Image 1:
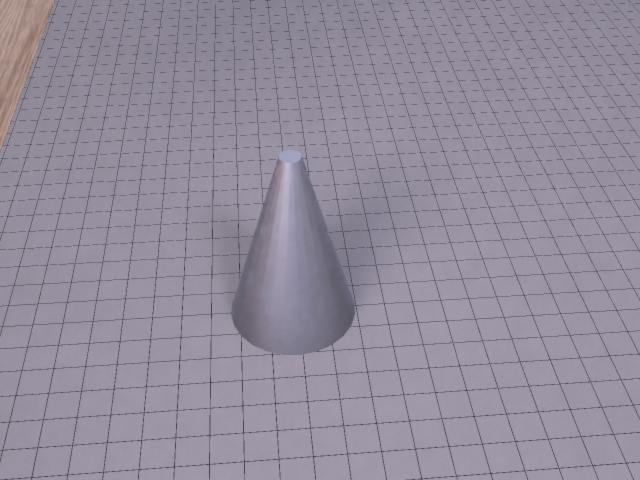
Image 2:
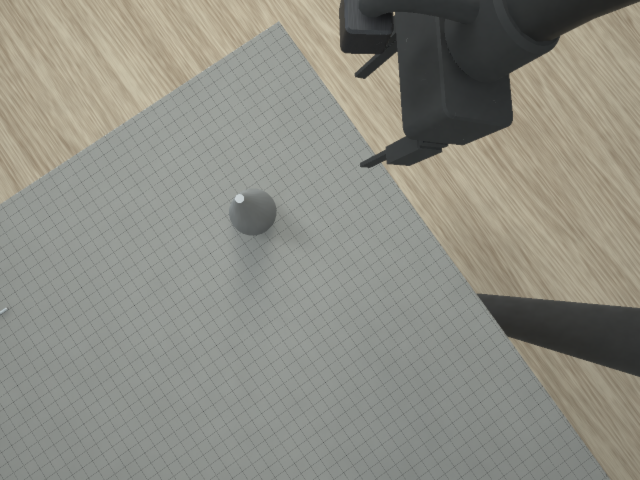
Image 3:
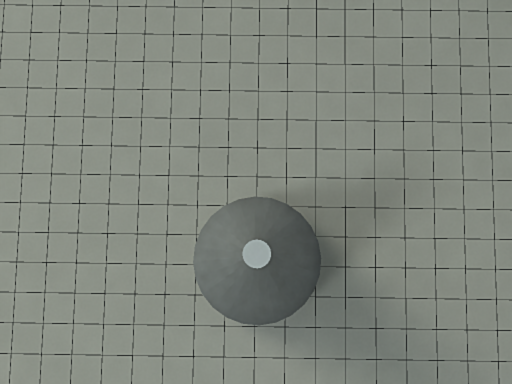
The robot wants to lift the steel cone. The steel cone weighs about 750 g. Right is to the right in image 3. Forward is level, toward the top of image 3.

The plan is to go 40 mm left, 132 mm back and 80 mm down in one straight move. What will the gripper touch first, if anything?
Nothing
